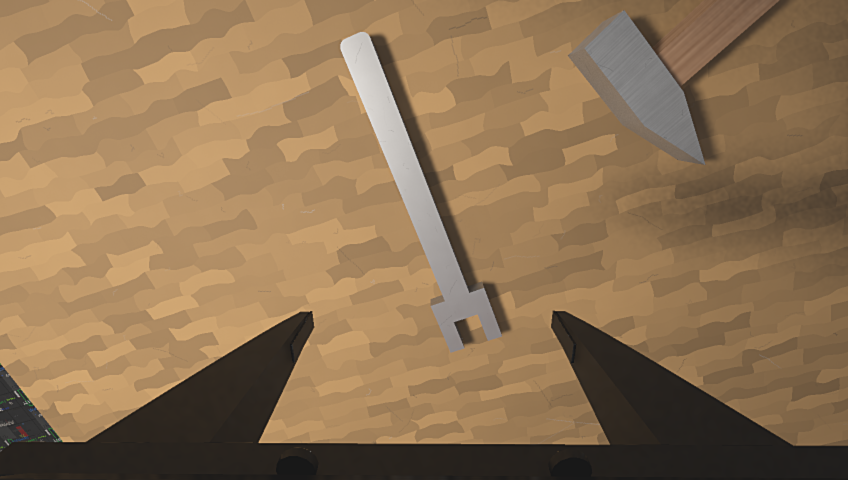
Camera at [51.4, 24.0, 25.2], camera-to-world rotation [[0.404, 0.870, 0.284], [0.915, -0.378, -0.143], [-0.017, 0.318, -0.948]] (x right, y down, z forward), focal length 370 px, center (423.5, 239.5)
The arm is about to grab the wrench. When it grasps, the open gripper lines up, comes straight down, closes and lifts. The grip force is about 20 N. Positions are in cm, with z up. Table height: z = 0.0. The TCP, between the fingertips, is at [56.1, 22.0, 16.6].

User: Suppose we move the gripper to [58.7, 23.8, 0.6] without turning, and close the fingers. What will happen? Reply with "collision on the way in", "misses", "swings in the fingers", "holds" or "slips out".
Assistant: collision on the way in

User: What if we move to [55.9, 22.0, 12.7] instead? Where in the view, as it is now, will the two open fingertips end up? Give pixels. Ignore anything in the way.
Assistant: [343, 259] and [516, 258]

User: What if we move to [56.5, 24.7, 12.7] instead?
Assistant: [418, 245] and [596, 244]

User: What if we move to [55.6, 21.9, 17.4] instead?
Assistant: [290, 321] and [552, 321]

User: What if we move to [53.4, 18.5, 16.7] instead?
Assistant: [143, 283] and [389, 283]
